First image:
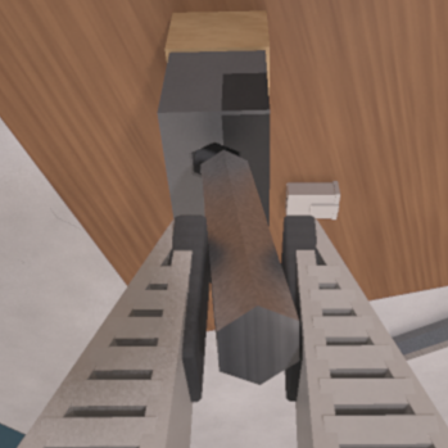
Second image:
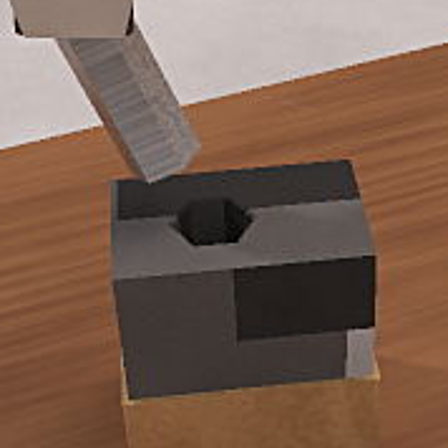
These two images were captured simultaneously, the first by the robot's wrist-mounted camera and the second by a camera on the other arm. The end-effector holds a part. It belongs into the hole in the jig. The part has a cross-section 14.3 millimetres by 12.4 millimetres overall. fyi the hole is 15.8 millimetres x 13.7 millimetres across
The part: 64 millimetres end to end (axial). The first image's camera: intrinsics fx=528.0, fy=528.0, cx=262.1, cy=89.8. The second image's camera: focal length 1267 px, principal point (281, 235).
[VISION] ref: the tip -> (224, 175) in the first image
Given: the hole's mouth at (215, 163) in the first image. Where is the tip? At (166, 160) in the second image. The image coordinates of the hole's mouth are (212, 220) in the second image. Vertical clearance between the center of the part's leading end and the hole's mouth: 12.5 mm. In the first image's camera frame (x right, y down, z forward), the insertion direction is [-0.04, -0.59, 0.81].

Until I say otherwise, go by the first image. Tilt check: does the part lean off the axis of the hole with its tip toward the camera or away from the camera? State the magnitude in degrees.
away, 22 degrees
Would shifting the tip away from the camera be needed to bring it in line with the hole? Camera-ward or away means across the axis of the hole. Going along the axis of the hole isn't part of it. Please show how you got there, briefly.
The first image: tip at (224, 175), hole at (215, 163)
The second image: tip at (166, 160), hole at (212, 220)
Let g be the gap along the axis, d the offset away from the first image's camera, and s the offset to the right in the first image
s ≈ 2.6 mm
In the first image it looks 3.0 mm out along the axis: 0.7 g + 0.72 d - 0.01 s = 3.0
In the second image it looks -7.7 mm across the axis (right is positive): 1.0 d + 0.05 s = -7.7
Solving: g = 12.4 mm, d = -7.8 mm
Final answer: yes
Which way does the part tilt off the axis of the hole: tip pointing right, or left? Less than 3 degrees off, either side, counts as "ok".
left
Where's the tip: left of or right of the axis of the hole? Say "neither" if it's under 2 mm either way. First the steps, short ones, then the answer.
Tip at (224, 175), hole at (215, 163)
Gap along the axis ≈ 12.5 mm
Pushed straight in, it lands at (225, 143)
Its miss has a component of 9.2 px right
Scale that way ≈ 3.47 px/mm
Offset = 9.2 / 3.47 = 2.7 mm
Final answer: right
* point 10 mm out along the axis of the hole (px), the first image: (214, 188)
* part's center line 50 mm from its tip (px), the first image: (247, 290)
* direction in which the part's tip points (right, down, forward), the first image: [-0.15, -0.25, 0.96]
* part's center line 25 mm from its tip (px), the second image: (104, 47)
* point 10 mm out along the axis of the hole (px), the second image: (209, 177)
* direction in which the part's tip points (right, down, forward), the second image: [0.39, 0.76, 0.51]
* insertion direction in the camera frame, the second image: [0.02, 0.78, 0.62]
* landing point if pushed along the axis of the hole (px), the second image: (171, 213)
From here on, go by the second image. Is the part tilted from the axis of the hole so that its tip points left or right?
right
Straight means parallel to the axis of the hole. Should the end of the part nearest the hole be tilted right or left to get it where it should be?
left
